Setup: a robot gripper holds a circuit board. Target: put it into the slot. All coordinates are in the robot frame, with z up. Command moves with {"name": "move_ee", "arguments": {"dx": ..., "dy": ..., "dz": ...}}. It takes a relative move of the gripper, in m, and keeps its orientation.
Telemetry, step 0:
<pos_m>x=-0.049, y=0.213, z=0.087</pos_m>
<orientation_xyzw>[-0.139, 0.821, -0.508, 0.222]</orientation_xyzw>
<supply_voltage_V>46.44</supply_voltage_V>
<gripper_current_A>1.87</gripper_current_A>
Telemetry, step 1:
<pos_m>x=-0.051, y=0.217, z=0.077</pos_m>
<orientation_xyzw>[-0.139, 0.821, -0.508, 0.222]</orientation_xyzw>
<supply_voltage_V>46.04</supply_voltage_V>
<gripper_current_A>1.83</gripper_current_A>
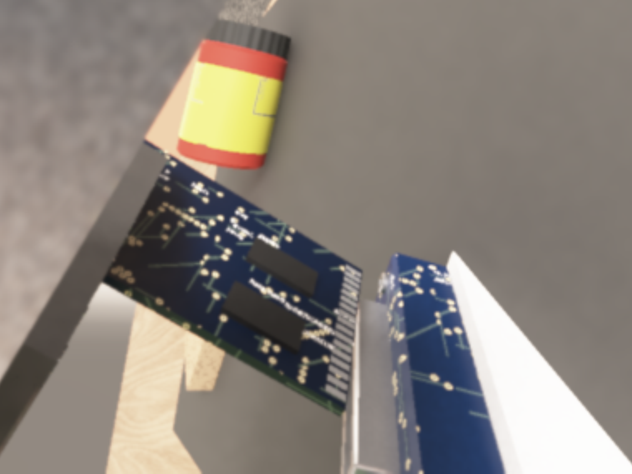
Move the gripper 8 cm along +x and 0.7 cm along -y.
{"name": "move_ee", "arguments": {"dx": 0.080, "dy": -0.007, "dz": 0.000}}
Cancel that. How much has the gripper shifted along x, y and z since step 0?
x=-0.002, y=0.004, z=-0.010
